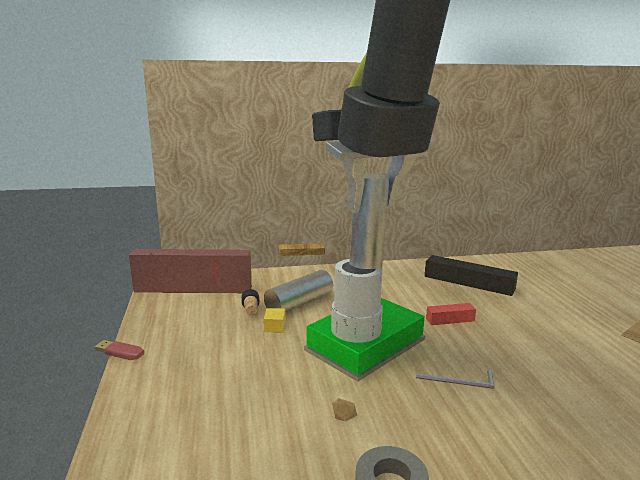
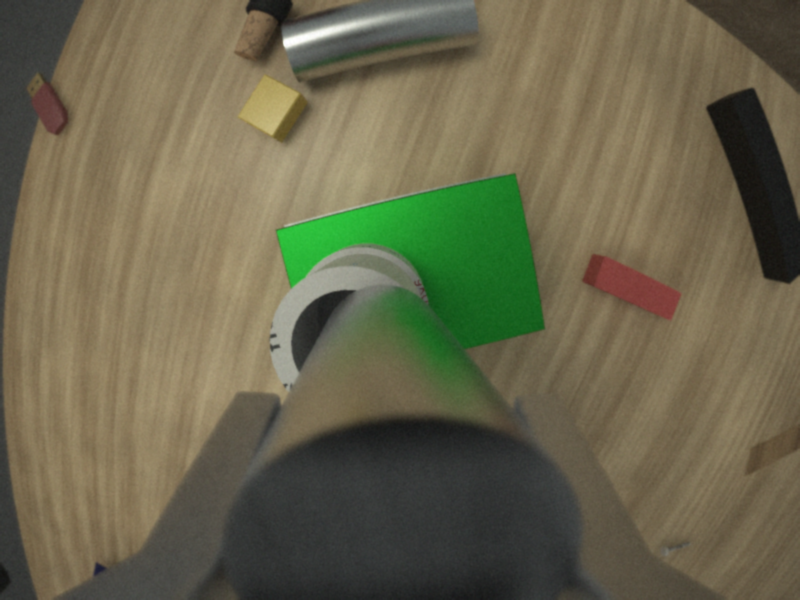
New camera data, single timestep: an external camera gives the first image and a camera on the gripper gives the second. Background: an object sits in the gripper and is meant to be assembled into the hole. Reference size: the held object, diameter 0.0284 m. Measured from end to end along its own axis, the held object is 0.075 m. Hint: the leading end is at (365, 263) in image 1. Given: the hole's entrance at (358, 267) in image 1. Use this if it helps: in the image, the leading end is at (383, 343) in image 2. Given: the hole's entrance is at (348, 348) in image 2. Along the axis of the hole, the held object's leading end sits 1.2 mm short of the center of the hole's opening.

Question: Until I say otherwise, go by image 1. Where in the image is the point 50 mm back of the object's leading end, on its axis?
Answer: (369, 206)
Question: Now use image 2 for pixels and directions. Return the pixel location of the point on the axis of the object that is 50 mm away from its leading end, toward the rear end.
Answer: (392, 438)
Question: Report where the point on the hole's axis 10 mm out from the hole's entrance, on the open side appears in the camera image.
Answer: (343, 361)
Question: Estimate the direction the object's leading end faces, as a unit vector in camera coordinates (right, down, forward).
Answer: [-0.05, -0.14, 0.99]
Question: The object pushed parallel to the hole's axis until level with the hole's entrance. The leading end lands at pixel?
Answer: (383, 342)
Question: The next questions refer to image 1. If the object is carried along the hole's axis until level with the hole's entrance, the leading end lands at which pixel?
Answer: (365, 264)
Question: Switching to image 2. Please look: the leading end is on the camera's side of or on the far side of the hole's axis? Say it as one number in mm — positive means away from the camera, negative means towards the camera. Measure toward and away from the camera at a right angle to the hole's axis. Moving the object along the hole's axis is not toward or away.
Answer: -4
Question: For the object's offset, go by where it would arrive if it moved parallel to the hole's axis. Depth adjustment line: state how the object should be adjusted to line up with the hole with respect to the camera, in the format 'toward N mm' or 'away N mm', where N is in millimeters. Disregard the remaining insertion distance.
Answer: away 4 mm
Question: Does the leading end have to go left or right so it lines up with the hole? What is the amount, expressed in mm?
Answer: left, 8 mm
